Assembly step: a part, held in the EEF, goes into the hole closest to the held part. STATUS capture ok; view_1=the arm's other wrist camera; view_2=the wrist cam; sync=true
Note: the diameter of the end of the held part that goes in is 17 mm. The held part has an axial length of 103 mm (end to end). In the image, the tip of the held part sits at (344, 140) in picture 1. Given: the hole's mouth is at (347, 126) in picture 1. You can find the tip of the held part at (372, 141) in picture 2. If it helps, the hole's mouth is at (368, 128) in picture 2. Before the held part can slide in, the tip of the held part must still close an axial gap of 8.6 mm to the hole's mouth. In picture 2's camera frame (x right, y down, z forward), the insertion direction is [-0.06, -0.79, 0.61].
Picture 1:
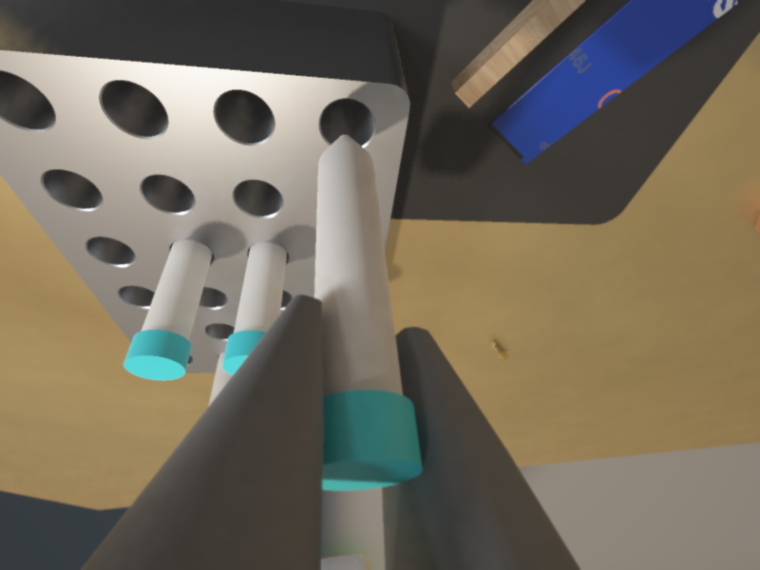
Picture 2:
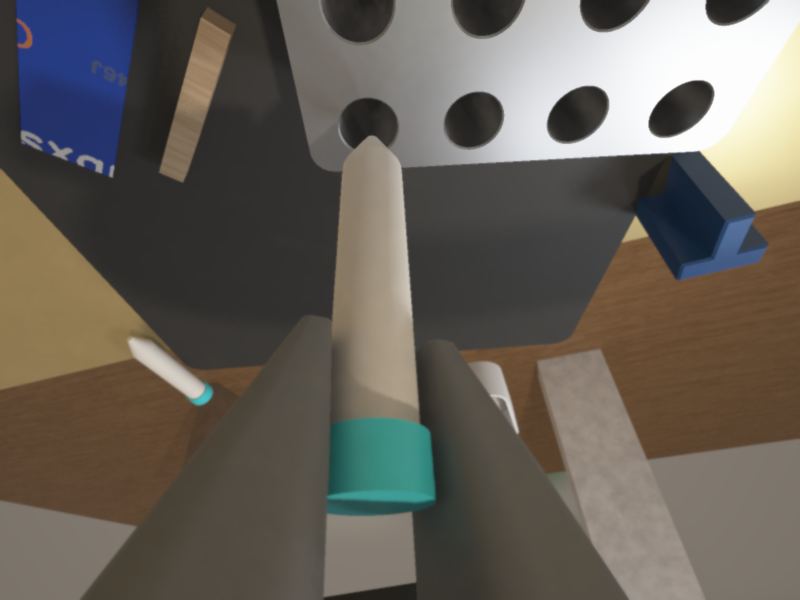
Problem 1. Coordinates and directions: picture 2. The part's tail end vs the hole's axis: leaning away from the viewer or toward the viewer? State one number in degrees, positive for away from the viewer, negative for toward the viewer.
1.3

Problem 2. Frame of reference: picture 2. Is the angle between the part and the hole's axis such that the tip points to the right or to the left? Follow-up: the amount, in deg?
Right, 1.1°

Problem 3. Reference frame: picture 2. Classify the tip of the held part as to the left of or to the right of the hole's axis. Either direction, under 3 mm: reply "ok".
ok

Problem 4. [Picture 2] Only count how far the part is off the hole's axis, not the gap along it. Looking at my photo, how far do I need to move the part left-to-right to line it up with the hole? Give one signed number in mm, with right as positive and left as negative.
-1 mm
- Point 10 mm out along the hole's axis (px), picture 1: (347, 142)
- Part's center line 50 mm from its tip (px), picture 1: (350, 248)
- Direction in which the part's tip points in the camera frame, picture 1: [-0.08, -0.77, 0.63]
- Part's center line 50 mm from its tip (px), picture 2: (372, 261)
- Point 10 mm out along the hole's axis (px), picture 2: (369, 145)
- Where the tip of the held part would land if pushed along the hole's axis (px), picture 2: (371, 127)
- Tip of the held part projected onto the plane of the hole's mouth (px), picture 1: (344, 126)
